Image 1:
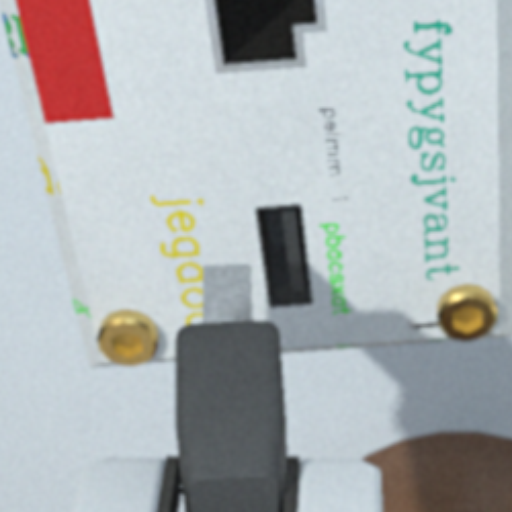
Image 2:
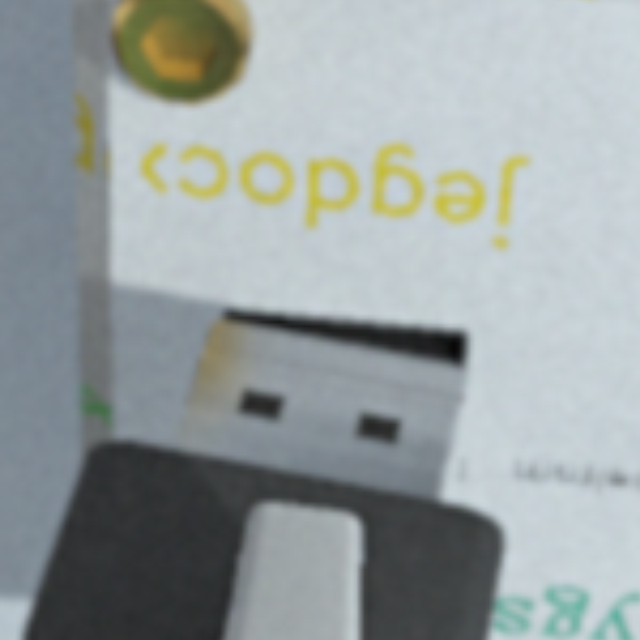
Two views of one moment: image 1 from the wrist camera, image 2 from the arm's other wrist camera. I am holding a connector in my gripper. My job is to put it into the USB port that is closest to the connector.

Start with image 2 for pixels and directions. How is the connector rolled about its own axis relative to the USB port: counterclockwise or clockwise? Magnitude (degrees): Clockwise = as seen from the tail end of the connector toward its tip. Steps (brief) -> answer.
Across its tip, its midline runs from (206, 353) to (462, 403)
Matched to the USB port, that would run from (206, 361) to (463, 395)
So it's rolled about 5° clockwise
Final answer: 5 degrees clockwise

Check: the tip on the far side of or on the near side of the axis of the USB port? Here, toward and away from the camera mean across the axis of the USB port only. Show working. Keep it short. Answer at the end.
Image 2: tip at (334, 378), USB port at (344, 358)
Image 1: tip at (229, 313), USB port at (284, 257)
Let g be the gap along the axis, d the offset away from image 2's camera, and s the offset to the right in image 2
s ≈ -0.3 mm
In image 2 it looks 1.0 mm out along the axis: 0.57 g + 0.82 d = 1.0
In image 1 it looks -5.2 mm across the axis (right is positive): 1.0 d - 0.03 s = -5.2
Solving: g = 9.2 mm, d = -5.2 mm
Final answer: near side

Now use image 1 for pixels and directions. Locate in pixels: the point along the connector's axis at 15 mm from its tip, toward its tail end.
(233, 418)

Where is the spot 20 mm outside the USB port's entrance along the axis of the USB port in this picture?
(282, 377)

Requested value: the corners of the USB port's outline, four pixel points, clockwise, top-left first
(254, 207), (302, 203), (313, 304), (268, 308)

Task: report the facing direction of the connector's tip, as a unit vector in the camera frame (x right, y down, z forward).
[-0.10, -0.69, 0.71]

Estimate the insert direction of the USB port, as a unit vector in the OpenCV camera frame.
[-0.04, -0.65, 0.76]

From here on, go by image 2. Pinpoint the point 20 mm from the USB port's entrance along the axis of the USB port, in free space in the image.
(304, 610)

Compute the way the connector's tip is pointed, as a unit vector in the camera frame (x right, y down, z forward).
[0.10, -0.68, 0.73]

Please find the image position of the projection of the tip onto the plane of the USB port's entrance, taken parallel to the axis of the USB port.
(352, 269)

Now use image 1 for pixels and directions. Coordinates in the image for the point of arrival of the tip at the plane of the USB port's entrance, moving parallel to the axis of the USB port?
(233, 259)
